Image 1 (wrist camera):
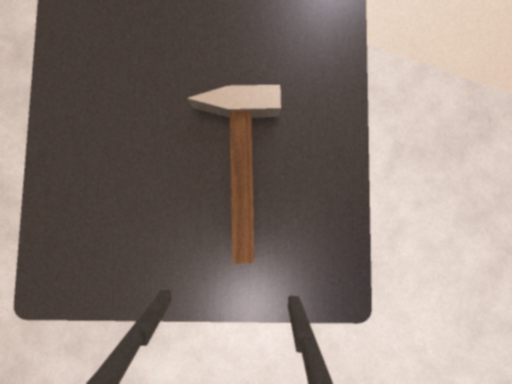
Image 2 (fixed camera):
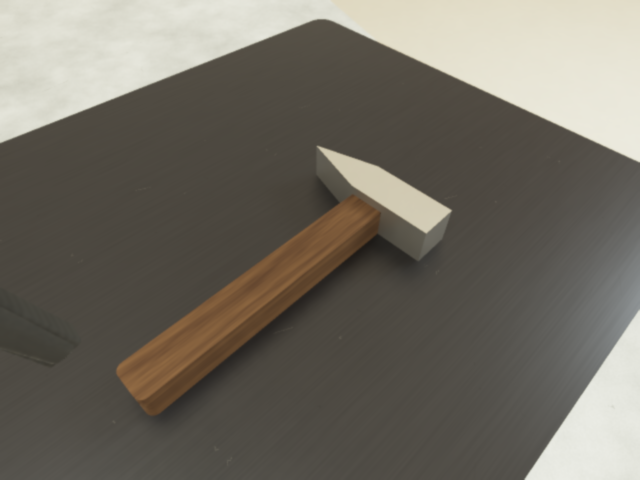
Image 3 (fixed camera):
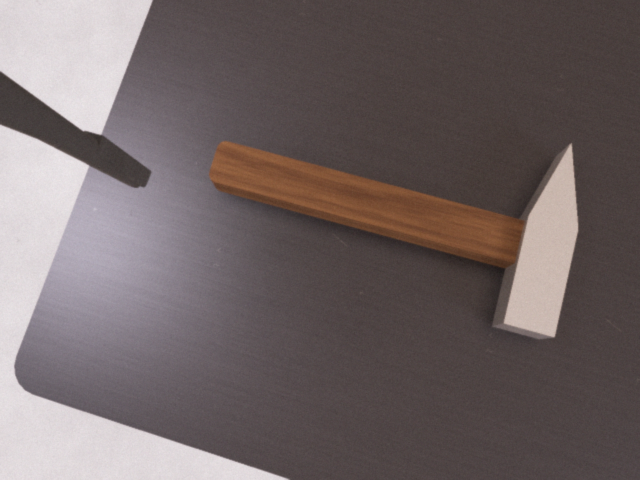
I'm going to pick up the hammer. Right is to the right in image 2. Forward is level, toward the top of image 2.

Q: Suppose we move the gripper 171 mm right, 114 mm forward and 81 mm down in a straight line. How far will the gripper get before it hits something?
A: All the way
